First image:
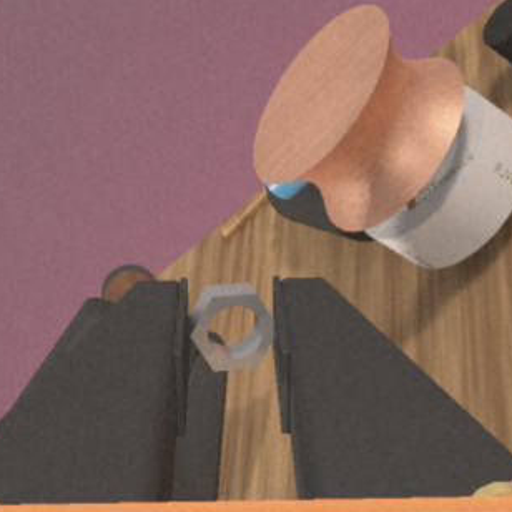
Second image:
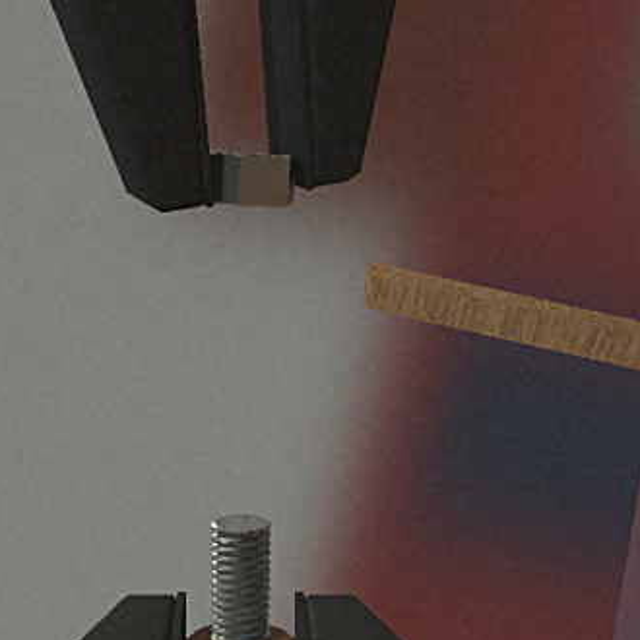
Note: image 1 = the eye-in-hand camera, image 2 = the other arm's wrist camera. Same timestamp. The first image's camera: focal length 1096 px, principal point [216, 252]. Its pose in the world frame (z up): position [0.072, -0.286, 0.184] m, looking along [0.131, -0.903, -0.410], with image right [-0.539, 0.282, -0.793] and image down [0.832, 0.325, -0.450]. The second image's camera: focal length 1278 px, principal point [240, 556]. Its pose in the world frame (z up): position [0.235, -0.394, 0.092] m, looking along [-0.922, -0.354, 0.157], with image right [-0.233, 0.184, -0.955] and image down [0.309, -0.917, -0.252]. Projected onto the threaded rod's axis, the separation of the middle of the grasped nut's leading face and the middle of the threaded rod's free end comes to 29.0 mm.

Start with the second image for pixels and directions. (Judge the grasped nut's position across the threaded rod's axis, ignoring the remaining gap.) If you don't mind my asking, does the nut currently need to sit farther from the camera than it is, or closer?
closer
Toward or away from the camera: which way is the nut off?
Away from the camera
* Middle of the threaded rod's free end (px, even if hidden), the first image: [151, 395]
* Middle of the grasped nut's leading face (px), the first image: [227, 319]
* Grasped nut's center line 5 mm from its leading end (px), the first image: [235, 332]
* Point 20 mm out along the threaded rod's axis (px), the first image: [162, 447]
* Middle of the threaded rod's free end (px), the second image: [241, 522]
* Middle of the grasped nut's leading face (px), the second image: [246, 204]
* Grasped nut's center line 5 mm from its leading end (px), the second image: [248, 155]
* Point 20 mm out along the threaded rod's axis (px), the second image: [242, 317]
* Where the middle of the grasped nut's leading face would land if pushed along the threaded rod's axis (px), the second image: [244, 465]
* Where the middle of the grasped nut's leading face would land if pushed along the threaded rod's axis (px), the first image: [200, 263]
